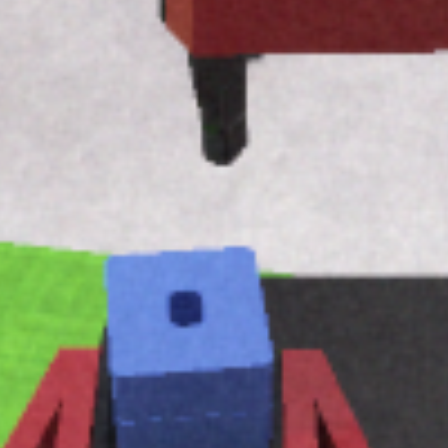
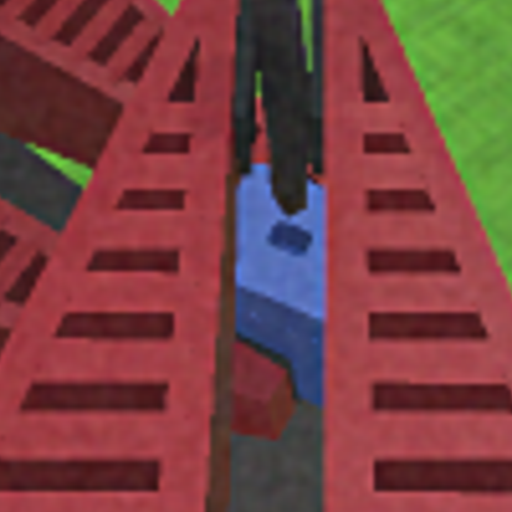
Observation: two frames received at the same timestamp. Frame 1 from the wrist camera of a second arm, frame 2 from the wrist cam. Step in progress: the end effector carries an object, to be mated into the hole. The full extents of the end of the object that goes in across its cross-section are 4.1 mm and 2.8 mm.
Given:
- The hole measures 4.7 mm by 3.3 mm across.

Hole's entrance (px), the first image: [185, 307]
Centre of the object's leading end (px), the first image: [225, 151]
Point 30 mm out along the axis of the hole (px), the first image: [176, 37]
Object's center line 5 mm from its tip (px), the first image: [223, 105]
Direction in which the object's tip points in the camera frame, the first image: [0.04, 0.71, 0.71]
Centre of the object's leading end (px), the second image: [289, 198]
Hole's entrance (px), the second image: [290, 238]
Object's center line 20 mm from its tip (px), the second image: [282, 79]
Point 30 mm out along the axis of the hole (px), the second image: [285, 88]
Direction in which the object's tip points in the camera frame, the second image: [0.02, 0.69, 0.72]
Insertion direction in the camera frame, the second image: [0.01, 0.66, 0.75]
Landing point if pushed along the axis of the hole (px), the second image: [291, 275]
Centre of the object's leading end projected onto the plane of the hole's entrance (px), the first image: [226, 289]

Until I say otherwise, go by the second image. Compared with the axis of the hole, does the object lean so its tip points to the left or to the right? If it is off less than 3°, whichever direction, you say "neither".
neither

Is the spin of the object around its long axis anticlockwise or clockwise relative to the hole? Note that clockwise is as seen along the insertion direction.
Clockwise

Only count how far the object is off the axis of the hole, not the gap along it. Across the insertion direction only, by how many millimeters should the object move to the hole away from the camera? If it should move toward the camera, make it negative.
+4.5 mm

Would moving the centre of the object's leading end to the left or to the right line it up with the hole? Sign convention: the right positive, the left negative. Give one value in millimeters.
0.0

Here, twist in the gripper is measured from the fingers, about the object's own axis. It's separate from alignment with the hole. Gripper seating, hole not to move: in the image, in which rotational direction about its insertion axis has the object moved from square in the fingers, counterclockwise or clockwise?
Counterclockwise

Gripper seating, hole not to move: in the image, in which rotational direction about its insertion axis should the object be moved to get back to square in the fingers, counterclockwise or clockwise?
Clockwise

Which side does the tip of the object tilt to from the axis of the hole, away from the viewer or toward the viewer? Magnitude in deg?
3° toward

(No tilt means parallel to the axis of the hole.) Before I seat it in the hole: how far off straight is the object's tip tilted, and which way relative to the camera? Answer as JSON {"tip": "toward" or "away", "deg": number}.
{"tip": "toward", "deg": 3}
